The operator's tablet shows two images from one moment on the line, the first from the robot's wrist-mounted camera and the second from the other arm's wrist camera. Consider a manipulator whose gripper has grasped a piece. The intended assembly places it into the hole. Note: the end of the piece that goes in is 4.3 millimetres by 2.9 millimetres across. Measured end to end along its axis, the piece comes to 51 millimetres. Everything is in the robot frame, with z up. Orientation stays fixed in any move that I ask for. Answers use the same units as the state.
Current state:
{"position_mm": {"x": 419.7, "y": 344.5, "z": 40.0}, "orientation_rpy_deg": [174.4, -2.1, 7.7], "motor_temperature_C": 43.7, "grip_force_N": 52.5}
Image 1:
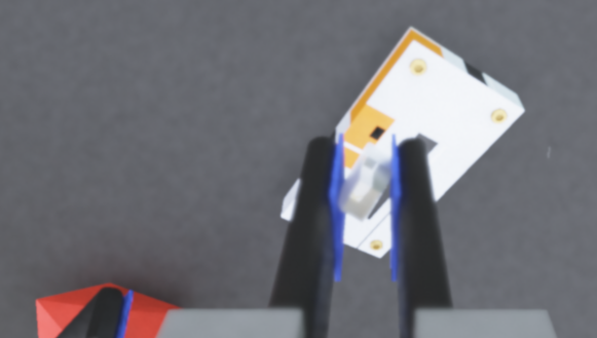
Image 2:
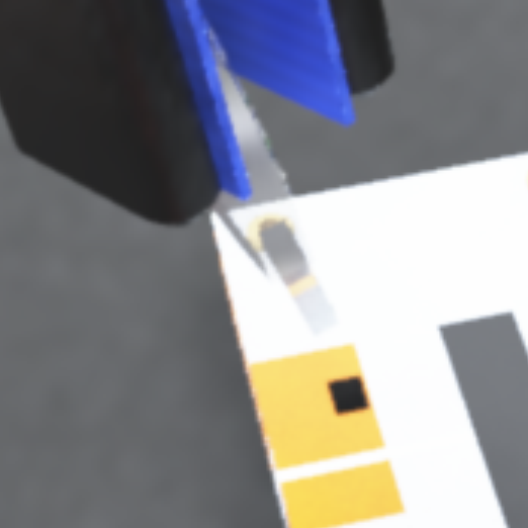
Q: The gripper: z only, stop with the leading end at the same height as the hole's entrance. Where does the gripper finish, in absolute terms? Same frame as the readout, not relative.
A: {"x": 419.7, "y": 344.5, "z": 29.3}
